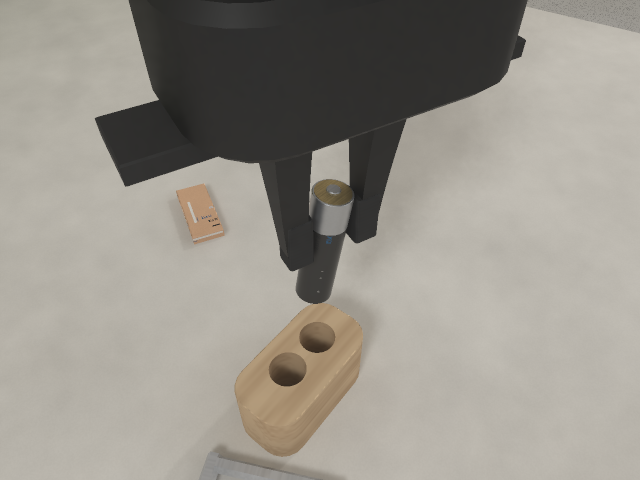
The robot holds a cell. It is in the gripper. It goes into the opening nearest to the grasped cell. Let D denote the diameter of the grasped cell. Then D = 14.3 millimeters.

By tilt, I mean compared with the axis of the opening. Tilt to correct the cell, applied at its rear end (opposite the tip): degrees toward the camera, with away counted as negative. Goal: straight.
3°

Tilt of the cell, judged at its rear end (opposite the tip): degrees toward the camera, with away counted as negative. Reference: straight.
-3°

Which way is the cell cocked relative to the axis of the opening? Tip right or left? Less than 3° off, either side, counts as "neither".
left

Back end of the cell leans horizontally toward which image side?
Right

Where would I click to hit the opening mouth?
(317, 337)

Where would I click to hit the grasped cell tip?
(313, 290)

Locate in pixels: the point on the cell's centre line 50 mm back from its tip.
(333, 191)

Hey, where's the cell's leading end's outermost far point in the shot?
(313, 276)

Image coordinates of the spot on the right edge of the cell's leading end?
(331, 291)

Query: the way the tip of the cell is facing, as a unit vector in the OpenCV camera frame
[-0.14, 0.71, 0.69]

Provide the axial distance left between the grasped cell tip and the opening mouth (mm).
35.9 mm

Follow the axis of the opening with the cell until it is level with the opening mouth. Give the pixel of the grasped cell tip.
(314, 339)

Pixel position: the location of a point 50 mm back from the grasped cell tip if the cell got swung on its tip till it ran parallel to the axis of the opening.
(311, 195)

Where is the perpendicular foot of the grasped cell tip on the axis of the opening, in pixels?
(316, 287)
